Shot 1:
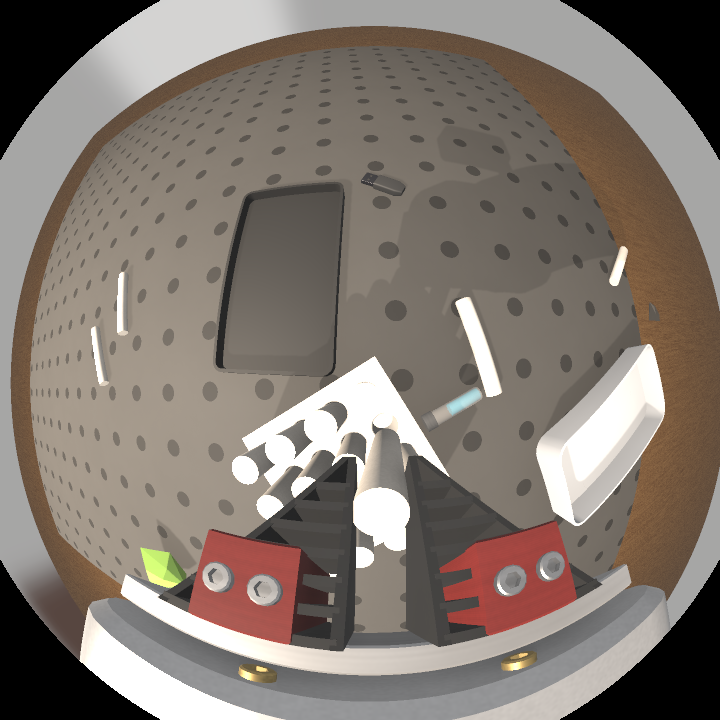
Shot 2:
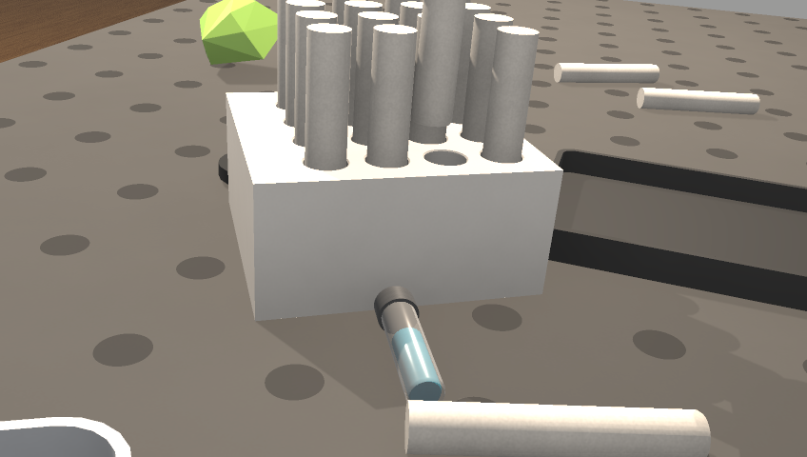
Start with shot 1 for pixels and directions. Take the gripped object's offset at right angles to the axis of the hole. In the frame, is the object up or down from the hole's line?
It's down from the line in the frame.
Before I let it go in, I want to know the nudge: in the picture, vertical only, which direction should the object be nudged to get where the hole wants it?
Up
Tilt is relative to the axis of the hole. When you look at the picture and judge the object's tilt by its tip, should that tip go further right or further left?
The tip should go further left.
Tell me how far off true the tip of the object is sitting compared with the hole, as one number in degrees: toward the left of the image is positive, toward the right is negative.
-5°
